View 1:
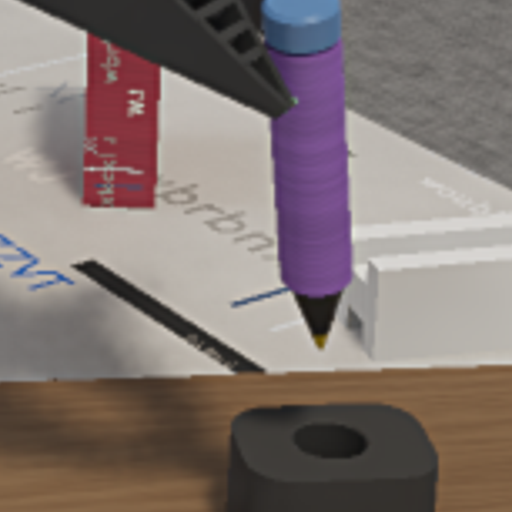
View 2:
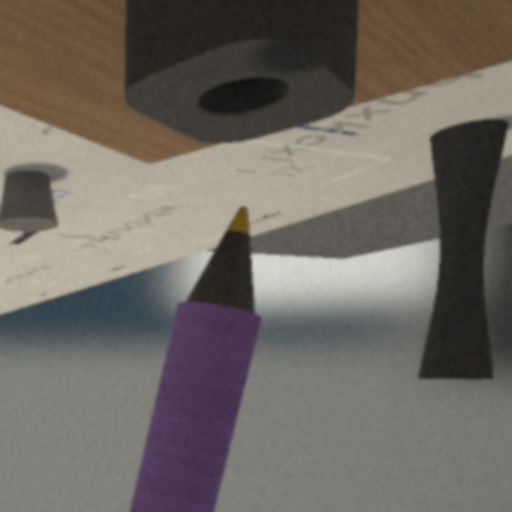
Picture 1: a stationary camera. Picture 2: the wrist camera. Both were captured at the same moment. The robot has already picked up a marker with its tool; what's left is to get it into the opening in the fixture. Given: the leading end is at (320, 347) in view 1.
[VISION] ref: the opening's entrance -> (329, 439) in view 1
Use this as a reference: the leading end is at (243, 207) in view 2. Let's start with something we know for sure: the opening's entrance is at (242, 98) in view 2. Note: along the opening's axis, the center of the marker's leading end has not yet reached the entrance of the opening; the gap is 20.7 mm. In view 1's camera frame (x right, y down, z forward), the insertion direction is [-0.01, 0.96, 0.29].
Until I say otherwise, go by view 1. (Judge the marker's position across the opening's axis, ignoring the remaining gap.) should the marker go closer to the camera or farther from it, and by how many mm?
closer to the camera, 1.3 mm
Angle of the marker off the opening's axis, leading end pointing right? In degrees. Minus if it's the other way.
5
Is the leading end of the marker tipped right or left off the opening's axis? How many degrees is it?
5° right
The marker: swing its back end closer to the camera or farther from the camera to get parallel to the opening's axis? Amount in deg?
11° farther
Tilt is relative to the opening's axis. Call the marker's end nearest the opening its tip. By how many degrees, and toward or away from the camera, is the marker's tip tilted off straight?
11 degrees, away from the camera.
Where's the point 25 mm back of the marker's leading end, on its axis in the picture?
(315, 250)
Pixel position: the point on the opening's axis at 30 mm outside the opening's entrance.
(337, 312)
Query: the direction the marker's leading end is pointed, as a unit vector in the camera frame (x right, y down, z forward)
[0.12, 0.89, 0.44]
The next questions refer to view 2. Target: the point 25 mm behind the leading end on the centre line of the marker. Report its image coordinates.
(211, 341)
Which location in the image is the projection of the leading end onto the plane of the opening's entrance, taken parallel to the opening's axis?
(246, 90)
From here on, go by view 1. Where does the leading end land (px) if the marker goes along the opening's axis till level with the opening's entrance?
(315, 434)
